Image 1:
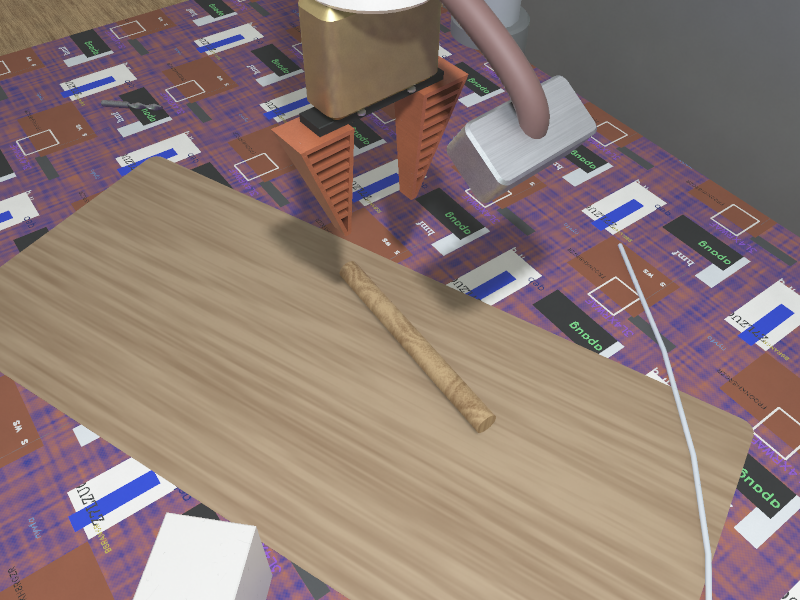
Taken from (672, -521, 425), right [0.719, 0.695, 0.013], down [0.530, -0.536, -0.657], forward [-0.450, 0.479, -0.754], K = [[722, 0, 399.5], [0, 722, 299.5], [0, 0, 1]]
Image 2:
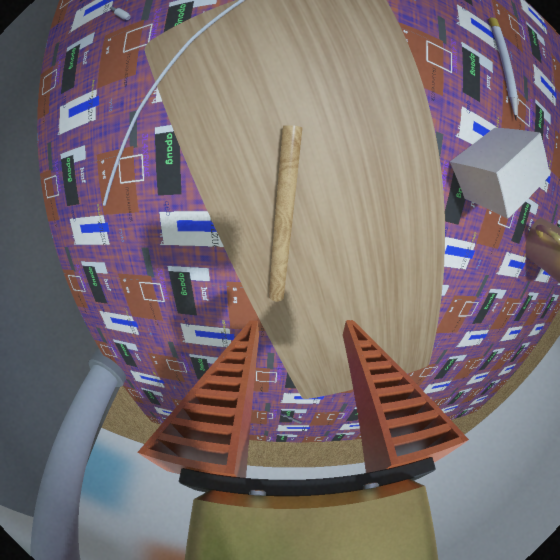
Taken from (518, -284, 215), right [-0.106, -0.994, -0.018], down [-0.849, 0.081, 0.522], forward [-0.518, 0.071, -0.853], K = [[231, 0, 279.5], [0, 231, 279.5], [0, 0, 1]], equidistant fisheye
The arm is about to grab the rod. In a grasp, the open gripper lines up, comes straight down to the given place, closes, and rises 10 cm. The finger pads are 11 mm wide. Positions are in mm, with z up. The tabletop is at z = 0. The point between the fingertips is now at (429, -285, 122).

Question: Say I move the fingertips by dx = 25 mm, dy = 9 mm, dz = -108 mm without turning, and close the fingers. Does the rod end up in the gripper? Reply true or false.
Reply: false

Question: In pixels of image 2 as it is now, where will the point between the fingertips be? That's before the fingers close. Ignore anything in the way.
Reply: (283, 224)

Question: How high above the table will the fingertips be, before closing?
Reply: 14 mm
